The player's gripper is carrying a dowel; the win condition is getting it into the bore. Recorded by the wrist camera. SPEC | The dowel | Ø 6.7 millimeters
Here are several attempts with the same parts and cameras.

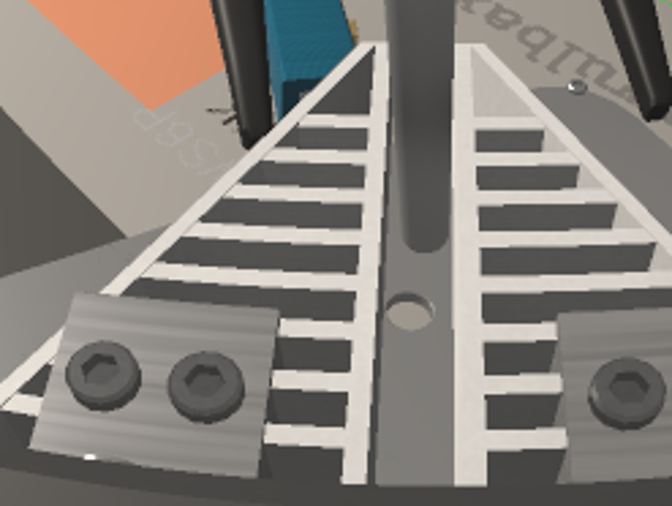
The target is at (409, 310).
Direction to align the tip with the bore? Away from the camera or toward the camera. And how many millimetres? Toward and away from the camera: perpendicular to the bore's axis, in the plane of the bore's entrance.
Away, 1.2 mm
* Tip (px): (425, 232)
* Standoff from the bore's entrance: 21.5 mm

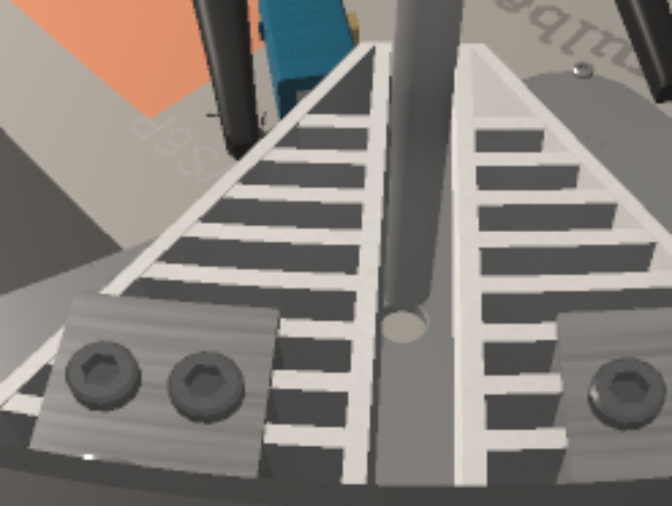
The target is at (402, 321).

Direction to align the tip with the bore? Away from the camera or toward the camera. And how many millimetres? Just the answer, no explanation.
Away, 4.1 mm

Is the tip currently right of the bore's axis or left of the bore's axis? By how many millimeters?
Right, 0.2 mm
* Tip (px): (405, 290)
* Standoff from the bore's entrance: 14.3 mm

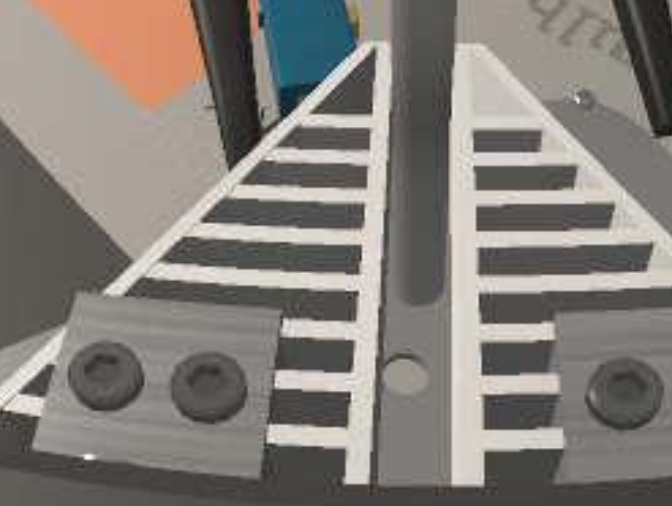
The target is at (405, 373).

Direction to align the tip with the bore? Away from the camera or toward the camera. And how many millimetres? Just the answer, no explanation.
Toward, 2.5 mm

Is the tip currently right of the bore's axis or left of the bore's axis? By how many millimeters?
Right, 0.3 mm
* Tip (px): (418, 287)
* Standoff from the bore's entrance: 26.2 mm

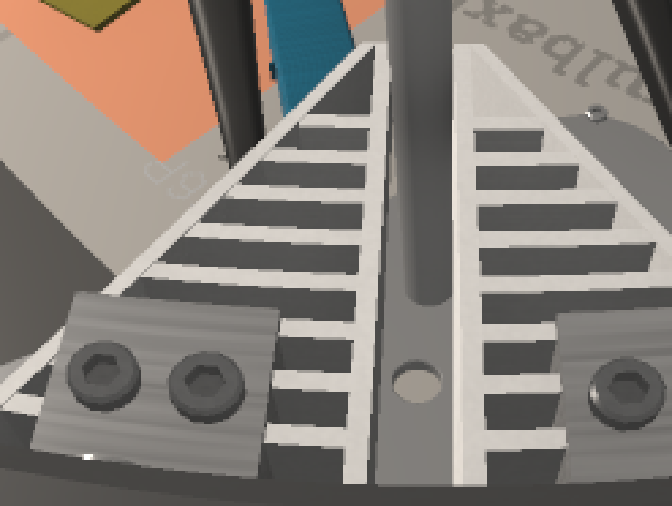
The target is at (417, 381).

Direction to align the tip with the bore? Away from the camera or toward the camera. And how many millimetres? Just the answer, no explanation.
Toward, 3.4 mm

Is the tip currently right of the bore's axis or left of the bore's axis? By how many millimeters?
Right, 1.6 mm
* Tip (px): (429, 287)
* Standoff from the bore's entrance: 20.3 mm

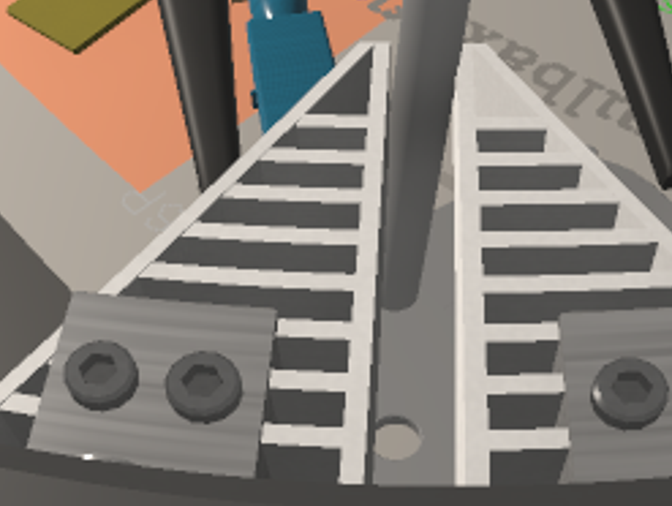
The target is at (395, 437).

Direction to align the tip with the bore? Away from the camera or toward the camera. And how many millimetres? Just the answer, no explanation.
Toward, 11.4 mm

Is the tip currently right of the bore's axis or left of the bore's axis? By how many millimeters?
0.0 mm
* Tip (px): (392, 292)
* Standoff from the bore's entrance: 21.6 mm

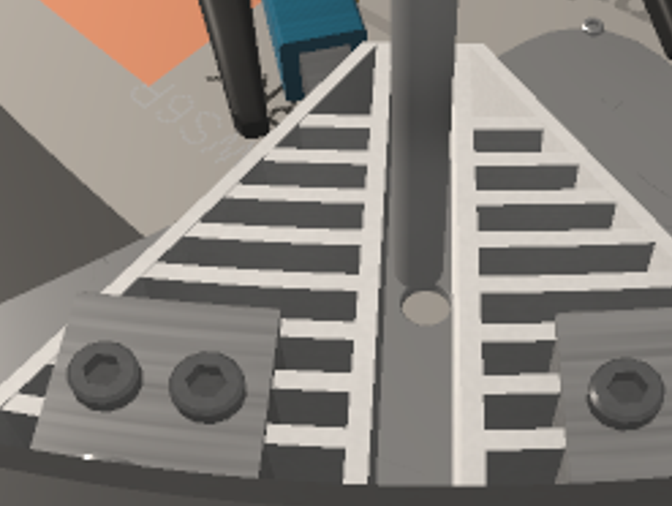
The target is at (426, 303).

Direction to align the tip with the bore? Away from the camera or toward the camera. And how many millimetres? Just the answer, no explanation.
Away, 0.7 mm

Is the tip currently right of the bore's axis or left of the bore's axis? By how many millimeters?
Left, 1.3 mm
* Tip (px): (418, 269)
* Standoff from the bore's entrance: 10.9 mm

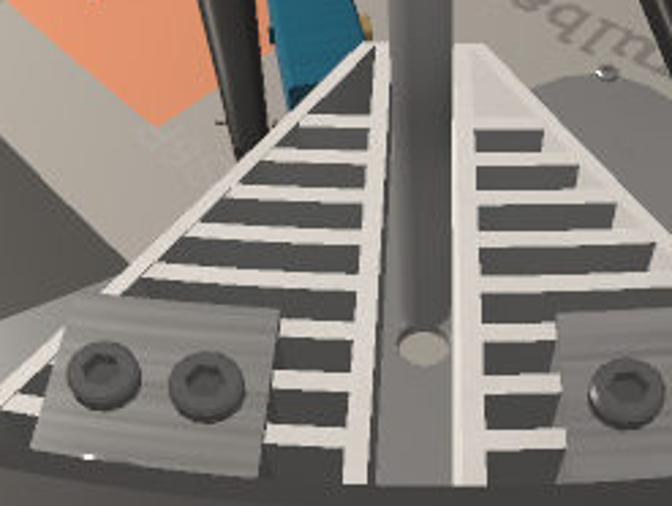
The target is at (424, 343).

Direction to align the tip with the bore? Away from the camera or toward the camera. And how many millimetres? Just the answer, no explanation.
Away, 1.4 mm
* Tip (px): (425, 311)
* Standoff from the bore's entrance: 10.6 mm
